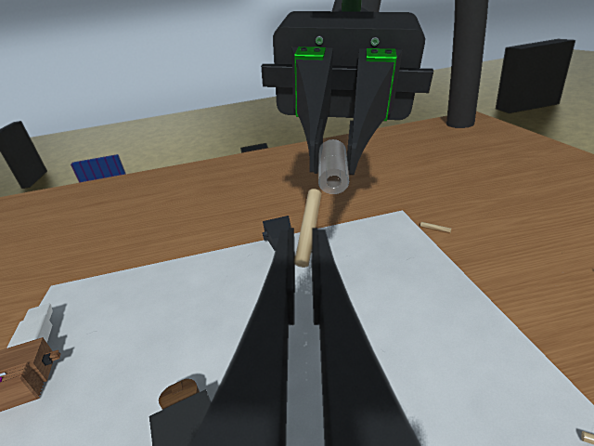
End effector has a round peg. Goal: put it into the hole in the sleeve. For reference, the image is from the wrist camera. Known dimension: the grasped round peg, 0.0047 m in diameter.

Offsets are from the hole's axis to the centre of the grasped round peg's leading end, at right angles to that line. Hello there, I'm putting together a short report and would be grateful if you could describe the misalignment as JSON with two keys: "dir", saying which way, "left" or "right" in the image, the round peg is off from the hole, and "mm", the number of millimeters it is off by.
{"dir": "left", "mm": 7.1}
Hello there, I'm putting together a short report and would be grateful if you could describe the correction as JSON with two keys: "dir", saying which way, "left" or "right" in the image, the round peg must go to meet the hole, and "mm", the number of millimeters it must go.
{"dir": "right", "mm": 7.1}
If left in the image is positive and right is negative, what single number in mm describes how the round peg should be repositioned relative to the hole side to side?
-7.1 mm
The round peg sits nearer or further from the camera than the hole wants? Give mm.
Nearer, 8.2 mm.
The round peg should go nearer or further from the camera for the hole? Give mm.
Further, 8.2 mm.
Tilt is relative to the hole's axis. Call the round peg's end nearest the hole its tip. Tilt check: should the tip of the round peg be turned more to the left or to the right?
left
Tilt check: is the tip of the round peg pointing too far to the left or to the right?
right
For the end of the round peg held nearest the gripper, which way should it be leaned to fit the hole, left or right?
right
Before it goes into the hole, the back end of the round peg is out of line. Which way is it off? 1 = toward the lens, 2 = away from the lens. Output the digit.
2
